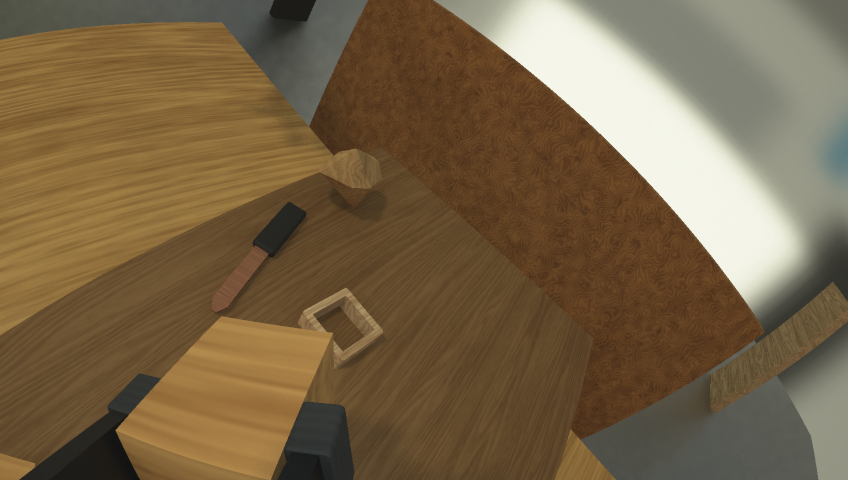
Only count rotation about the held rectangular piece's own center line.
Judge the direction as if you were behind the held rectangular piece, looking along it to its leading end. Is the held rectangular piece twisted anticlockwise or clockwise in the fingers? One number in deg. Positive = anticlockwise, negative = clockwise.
-4
